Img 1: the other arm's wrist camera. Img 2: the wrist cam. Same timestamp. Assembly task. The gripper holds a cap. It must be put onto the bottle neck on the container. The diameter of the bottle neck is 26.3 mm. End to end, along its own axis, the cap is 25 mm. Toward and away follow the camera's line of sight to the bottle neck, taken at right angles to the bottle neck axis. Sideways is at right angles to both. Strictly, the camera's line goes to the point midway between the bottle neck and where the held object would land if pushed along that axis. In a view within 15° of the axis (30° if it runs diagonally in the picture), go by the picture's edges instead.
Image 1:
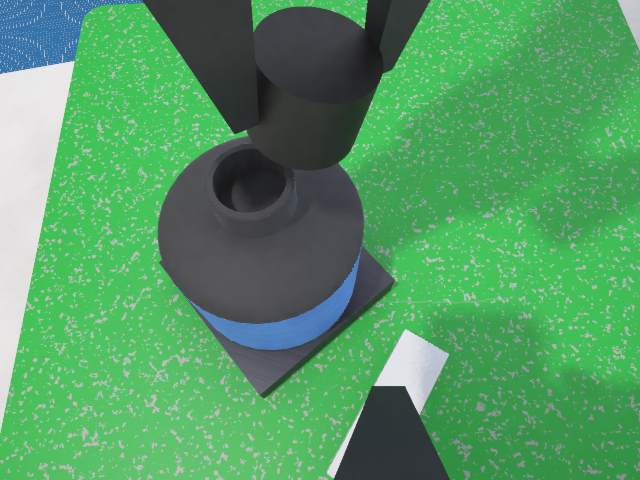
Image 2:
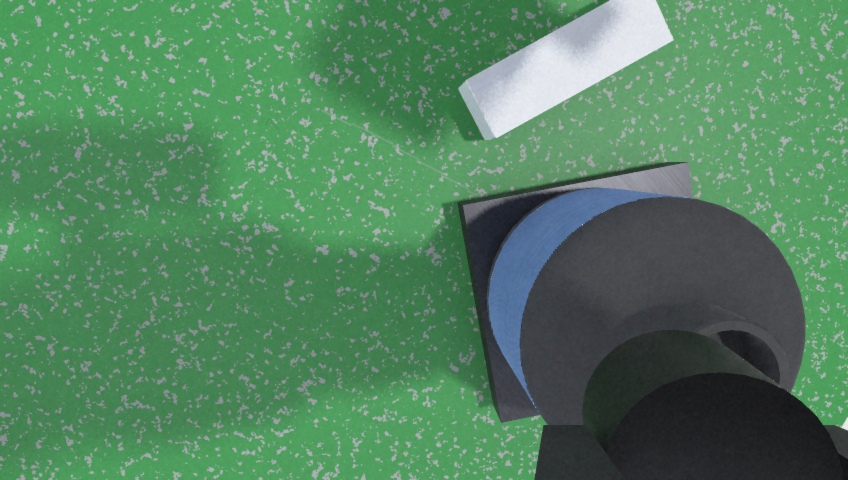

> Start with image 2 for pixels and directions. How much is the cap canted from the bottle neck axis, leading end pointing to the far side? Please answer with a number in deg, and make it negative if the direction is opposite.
+11
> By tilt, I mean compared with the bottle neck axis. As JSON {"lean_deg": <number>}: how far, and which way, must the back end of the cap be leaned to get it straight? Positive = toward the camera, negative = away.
{"lean_deg": -11}
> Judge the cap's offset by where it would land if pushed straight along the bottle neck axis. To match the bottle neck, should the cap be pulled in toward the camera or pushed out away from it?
Pushed out
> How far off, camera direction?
14.3 mm too close to the camera.
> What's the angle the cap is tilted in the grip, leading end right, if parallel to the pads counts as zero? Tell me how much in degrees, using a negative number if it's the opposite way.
+8
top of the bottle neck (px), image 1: x=249, y=179
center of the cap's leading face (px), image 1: x=301, y=124
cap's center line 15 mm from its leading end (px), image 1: x=311, y=84
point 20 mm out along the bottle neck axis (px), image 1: x=237, y=138
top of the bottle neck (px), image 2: x=728, y=382
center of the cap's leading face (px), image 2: x=671, y=414
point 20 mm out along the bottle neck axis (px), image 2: x=796, y=427
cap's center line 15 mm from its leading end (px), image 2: x=697, y=451
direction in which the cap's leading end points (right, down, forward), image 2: [0.15, -0.08, 0.99]
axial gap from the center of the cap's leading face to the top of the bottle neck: 13.1 mm
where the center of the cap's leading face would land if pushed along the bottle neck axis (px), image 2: x=639, y=386
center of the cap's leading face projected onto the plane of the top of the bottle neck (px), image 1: x=303, y=152
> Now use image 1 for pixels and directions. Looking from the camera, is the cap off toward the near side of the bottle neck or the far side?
Far side
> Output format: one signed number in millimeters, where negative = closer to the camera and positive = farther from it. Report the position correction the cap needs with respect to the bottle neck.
-6.4
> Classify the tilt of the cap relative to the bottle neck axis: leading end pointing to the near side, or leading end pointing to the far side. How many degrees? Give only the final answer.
1° to the near side
